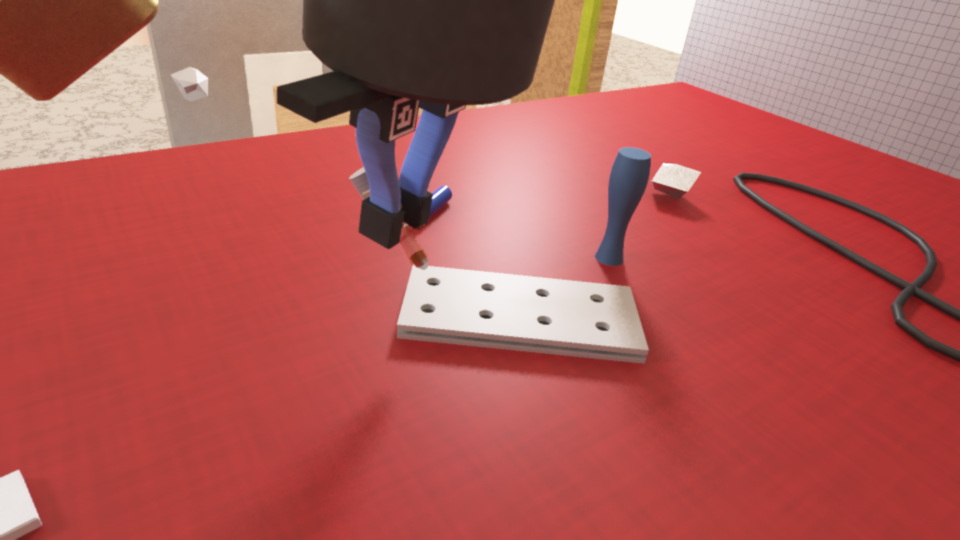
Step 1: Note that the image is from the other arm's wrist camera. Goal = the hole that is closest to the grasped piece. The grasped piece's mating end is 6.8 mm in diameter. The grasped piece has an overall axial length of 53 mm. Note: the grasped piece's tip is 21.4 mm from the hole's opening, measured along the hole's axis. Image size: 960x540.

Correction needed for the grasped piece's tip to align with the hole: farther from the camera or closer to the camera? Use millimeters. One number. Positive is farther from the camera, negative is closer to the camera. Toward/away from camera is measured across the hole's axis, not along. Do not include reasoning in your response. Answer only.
-2
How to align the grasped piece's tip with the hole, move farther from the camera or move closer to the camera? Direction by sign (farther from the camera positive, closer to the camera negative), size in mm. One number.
-2
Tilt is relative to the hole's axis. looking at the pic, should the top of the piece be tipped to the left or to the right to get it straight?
right
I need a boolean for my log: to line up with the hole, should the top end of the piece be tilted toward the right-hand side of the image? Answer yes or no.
yes
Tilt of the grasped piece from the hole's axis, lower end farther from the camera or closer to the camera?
closer
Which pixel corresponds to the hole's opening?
(428, 308)
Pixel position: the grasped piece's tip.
(425, 268)
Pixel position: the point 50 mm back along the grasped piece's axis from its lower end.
(366, 176)
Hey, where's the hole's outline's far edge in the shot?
(428, 303)
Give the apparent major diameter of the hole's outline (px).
15 px
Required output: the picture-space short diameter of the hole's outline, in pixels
9 px
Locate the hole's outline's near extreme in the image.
(427, 312)
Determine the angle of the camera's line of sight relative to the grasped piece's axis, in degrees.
70°
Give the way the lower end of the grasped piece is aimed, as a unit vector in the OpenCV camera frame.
[0.48, 0.79, 0.38]
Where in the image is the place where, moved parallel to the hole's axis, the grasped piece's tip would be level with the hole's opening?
(423, 305)
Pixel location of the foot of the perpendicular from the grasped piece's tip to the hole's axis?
(429, 271)
